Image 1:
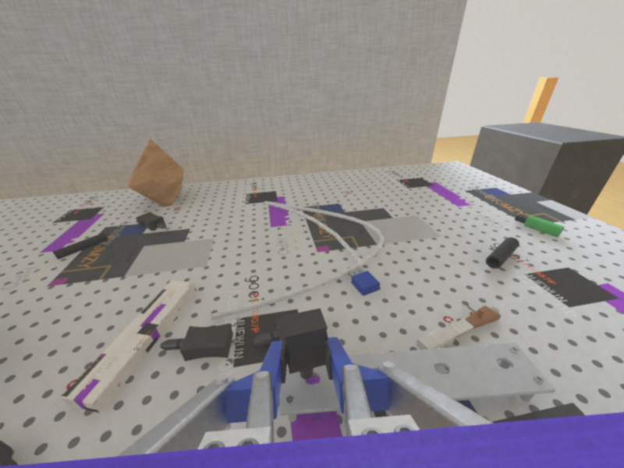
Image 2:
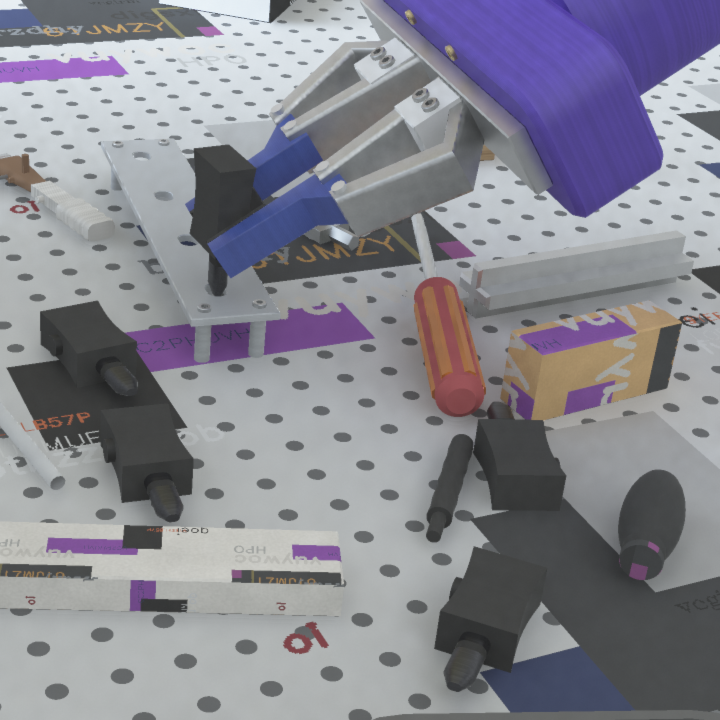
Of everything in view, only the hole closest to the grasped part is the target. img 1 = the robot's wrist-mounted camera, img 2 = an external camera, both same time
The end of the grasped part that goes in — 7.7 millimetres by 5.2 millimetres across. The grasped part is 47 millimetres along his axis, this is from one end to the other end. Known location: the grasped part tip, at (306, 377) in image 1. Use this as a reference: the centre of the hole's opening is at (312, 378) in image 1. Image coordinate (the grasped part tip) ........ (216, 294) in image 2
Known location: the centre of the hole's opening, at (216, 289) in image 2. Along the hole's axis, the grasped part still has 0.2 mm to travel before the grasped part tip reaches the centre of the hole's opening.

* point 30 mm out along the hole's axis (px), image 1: (311, 345)
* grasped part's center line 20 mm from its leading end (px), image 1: (305, 356)
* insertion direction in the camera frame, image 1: [0.03, 0.85, 0.53]
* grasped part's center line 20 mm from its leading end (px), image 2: (220, 238)
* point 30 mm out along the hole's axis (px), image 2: (220, 205)
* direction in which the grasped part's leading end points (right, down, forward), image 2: [-0.09, 0.86, 0.49]
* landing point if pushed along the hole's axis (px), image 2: (216, 294)
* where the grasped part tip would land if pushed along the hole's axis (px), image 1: (306, 377)
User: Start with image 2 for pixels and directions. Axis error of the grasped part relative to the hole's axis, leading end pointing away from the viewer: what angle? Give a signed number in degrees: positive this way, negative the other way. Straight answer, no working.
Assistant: 0
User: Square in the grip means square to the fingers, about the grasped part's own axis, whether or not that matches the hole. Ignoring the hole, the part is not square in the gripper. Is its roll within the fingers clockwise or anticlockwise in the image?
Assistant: Anticlockwise
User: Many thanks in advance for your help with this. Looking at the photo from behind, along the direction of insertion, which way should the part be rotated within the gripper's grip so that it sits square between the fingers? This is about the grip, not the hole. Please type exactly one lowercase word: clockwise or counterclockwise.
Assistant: clockwise
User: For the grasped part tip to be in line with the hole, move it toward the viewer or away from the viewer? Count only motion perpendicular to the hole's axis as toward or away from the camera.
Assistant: away
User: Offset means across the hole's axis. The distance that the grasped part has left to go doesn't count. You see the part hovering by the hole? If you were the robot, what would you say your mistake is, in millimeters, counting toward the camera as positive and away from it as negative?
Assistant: +3 mm
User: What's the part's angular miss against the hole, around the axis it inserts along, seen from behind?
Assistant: 10 degrees counterclockwise
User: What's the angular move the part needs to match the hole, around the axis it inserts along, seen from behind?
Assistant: 10 degrees clockwise
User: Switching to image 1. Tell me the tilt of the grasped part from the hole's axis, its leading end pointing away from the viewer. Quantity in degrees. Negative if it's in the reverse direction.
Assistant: 0
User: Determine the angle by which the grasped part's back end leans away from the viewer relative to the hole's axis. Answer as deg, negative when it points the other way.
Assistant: 0
